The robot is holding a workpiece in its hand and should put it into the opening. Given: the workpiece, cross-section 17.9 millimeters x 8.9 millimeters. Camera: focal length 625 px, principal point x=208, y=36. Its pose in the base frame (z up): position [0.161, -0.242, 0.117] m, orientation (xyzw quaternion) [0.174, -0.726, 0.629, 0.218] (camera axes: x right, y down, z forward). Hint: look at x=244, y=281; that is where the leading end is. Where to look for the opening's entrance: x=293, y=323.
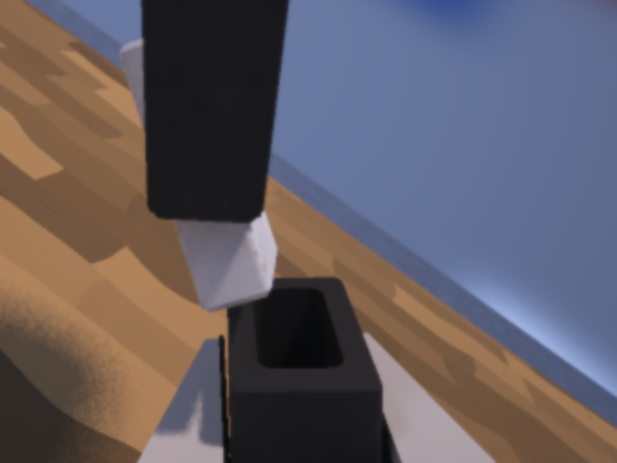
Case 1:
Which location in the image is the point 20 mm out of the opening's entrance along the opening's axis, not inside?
x=291, y=186
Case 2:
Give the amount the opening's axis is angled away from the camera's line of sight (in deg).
60 degrees
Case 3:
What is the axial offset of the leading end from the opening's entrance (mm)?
8.8 mm
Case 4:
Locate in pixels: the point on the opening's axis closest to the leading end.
x=292, y=264
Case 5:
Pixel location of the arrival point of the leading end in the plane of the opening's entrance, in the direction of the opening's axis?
x=246, y=344
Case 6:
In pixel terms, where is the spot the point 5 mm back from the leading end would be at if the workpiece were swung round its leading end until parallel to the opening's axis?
x=244, y=245
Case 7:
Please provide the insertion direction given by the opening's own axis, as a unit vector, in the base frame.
[-0.55, 0.05, -0.83]
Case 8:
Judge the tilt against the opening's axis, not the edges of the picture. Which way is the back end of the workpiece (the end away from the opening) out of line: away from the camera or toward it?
Away from the camera
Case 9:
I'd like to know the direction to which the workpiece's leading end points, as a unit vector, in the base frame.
[-0.76, 0.24, -0.61]
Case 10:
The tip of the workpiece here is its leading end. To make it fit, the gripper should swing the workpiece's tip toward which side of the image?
Left
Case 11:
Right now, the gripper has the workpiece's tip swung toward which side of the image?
Right
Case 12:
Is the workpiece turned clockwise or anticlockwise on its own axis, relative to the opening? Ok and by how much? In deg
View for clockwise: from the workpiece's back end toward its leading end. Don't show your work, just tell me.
Clockwise, 6 degrees
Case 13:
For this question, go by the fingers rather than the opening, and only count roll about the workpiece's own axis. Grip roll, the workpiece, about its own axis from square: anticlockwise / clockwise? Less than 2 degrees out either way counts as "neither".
Clockwise
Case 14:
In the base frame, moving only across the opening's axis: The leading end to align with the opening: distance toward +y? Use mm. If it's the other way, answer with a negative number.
-4.5
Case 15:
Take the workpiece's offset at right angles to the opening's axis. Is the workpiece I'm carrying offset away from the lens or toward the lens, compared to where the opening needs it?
It's offset toward the lens.
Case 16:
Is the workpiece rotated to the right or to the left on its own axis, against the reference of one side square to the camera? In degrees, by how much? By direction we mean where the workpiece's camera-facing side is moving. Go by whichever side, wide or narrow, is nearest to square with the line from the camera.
Left, 11 degrees
